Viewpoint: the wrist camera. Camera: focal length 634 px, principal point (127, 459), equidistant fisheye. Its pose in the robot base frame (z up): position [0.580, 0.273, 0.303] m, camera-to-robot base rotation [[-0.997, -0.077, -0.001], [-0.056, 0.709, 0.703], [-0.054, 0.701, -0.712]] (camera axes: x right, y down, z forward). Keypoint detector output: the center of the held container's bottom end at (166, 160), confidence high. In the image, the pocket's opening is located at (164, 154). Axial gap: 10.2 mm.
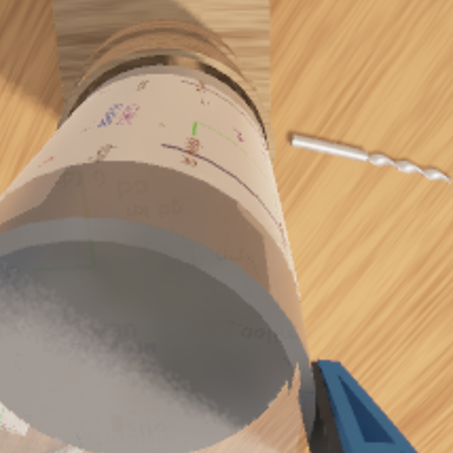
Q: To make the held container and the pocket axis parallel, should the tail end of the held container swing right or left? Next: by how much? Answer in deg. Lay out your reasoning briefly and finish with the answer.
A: Leading end at (166, 160)
50 mm back along its center line: (149, 226)
If it were straight, that would be at (165, 226)
The difference has a component of 16.8 px left
At about 4.5 px/mm, that's 16.8 / 4.5 = 3.7 mm
Its tail end leans asin(3.7 / 50) = 4° that way, so its leading end points right
So: right, 4°

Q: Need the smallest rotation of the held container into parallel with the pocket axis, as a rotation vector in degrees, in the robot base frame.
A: [0, -4, 0]

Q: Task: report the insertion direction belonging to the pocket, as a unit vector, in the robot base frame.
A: [0.00, 0.00, -1.00]

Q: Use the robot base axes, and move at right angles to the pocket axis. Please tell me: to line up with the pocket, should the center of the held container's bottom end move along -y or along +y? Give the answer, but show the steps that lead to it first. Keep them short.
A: Move right ≈ -0.4 mm, along [-1.00, -0.08, 0.00]
Move farther from the camera ≈ 1.2 mm, along [-0.08, 1.00, 0.00]
y: -0.4 × -0.08 + 1.2 × 1.0 = 1.2 mm
So: +y

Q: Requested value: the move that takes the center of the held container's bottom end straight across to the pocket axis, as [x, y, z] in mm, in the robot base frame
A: [0.3, 1.2, 0.0]

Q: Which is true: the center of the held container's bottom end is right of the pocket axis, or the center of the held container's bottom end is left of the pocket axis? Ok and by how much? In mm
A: right, 0.4 mm

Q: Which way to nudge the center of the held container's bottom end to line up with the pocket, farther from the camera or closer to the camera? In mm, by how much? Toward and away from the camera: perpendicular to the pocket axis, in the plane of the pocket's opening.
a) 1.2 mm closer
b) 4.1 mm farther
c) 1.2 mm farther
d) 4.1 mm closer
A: c
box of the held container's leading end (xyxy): [73, 71, 259, 242]
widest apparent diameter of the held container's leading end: 187 px
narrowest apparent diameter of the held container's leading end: 171 px
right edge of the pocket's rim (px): (267, 158)
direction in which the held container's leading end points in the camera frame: [0.13, -0.70, 0.71]
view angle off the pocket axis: 17°
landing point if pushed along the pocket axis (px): (166, 150)
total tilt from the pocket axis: 4°
